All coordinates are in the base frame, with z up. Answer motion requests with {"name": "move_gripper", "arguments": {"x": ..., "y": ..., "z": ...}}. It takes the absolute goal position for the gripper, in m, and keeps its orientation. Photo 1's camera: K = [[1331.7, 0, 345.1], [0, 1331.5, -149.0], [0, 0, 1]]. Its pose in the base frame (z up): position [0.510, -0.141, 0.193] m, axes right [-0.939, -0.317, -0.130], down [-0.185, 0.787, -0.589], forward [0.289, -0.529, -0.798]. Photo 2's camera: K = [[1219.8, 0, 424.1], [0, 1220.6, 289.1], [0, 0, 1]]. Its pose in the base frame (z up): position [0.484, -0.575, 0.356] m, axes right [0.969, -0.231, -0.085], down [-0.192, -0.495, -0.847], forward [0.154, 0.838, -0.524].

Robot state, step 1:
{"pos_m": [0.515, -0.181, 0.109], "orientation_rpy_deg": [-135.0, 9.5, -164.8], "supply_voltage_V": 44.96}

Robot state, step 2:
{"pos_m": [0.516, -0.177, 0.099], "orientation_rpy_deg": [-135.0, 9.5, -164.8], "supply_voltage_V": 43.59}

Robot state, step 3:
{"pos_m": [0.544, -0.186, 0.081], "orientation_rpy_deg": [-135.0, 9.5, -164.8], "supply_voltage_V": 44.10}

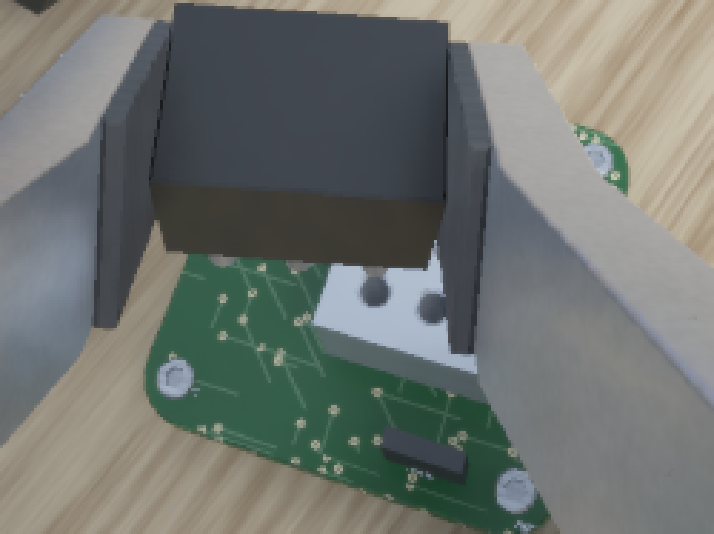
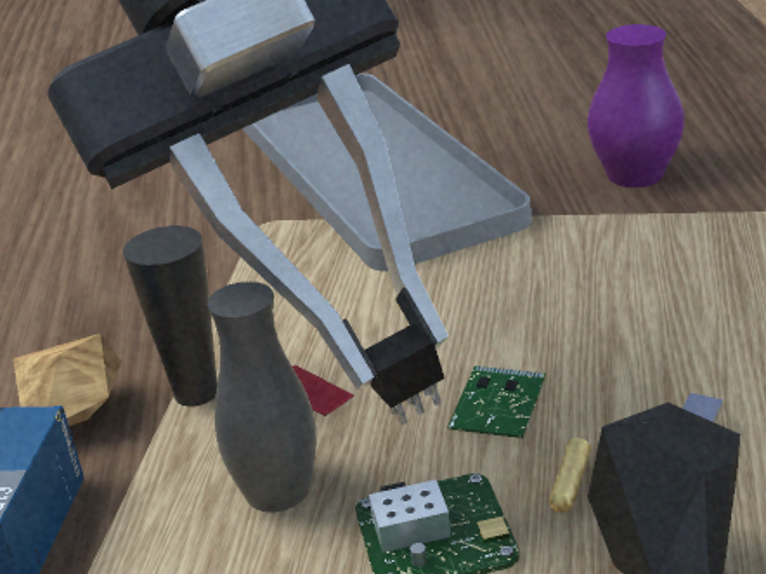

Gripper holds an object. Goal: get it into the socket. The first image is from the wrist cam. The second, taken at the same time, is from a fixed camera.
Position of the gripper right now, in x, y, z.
[0.544, -0.186, 0.081]
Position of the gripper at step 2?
[0.516, -0.177, 0.099]
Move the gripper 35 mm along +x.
{"name": "move_gripper", "arguments": {"x": 0.579, "y": -0.186, "z": 0.081}}
